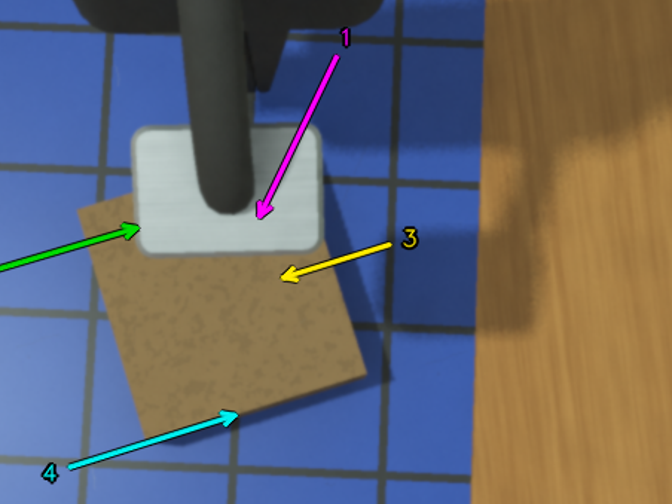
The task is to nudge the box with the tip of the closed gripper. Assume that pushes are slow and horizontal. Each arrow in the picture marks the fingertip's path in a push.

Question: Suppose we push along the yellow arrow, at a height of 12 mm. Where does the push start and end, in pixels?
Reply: From [389, 244] to [283, 277]

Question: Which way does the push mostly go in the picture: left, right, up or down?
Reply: left

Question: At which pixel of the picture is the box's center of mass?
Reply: [223, 295]

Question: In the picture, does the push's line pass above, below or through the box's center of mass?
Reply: Through it

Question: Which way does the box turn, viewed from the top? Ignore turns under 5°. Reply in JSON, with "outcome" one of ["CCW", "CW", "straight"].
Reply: {"outcome": "straight"}
